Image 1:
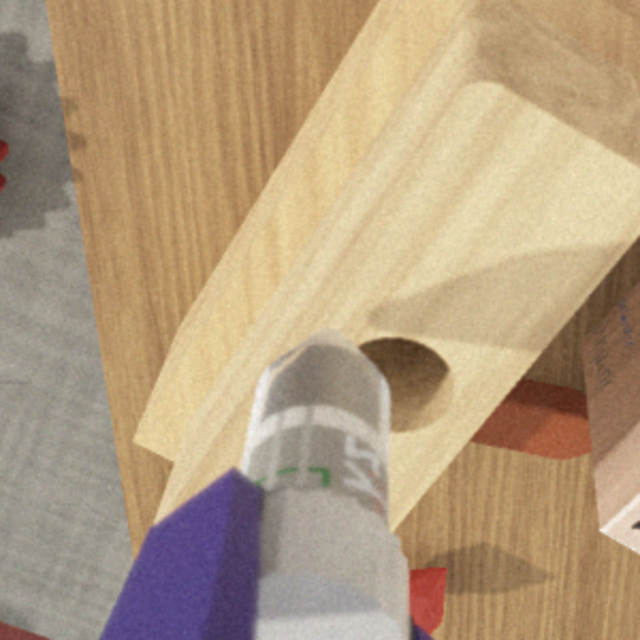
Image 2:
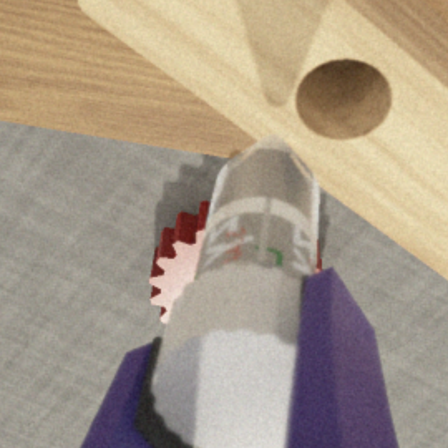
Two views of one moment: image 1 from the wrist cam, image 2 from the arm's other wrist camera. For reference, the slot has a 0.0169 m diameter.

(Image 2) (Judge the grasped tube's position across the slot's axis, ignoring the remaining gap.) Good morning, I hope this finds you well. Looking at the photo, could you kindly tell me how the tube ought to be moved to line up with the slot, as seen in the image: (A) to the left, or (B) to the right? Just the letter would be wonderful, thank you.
B
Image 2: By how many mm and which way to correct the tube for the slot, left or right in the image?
12.4 mm right
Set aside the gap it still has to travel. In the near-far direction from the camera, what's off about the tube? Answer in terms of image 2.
It's too far from the camera.
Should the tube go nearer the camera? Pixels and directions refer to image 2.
Yes
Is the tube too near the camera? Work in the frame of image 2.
No
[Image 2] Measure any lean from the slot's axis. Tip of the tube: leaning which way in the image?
Right
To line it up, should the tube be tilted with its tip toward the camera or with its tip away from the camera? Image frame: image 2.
Tilt it 5° with its tip toward the camera.
